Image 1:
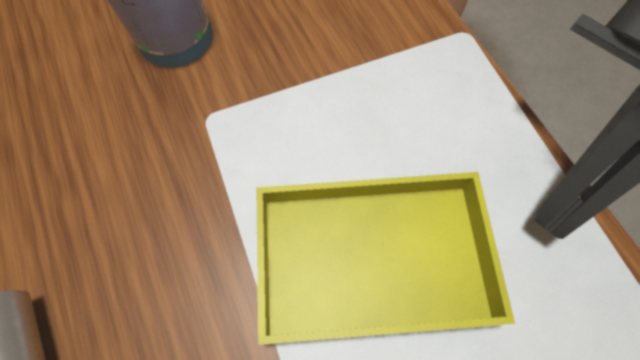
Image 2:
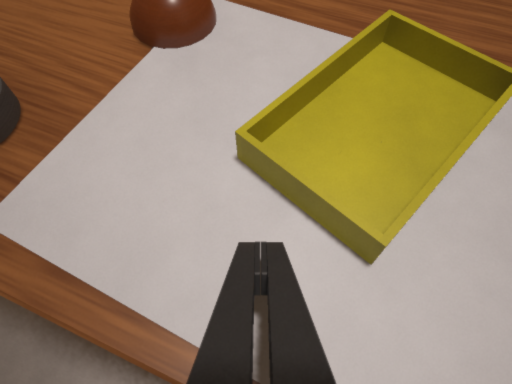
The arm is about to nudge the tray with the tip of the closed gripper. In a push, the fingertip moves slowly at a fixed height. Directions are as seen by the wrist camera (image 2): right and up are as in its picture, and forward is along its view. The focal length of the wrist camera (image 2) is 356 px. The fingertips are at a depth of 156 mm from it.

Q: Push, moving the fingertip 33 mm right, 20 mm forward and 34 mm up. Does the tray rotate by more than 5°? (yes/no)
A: no
